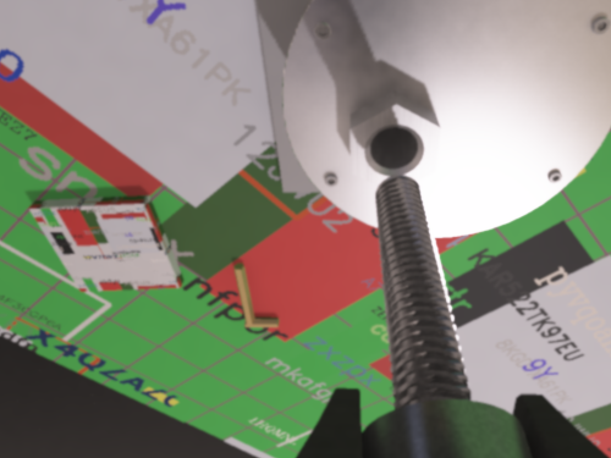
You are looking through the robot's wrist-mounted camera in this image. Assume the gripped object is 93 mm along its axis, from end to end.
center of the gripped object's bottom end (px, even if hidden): [398, 193]
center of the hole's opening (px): [394, 151]
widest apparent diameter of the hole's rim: 49 px
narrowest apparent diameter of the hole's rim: 42 px
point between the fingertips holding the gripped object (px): [435, 415]
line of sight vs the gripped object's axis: 36.2°
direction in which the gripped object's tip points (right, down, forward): [-0.01, -0.59, 0.81]
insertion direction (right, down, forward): [0.00, -0.59, 0.81]
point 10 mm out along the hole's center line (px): [396, 166]
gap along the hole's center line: 15 mm
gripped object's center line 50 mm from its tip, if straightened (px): [415, 314]
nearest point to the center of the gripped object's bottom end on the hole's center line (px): [397, 175]
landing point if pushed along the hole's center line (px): [394, 169]

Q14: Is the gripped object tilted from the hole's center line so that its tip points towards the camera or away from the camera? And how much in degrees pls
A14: towards, 0.3°

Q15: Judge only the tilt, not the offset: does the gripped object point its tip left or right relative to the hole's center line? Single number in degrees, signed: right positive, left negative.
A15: -0.8

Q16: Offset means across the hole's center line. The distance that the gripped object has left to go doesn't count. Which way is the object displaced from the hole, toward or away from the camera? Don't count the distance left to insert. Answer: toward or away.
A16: away

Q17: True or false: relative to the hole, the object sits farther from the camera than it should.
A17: True
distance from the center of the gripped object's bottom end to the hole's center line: 7 mm
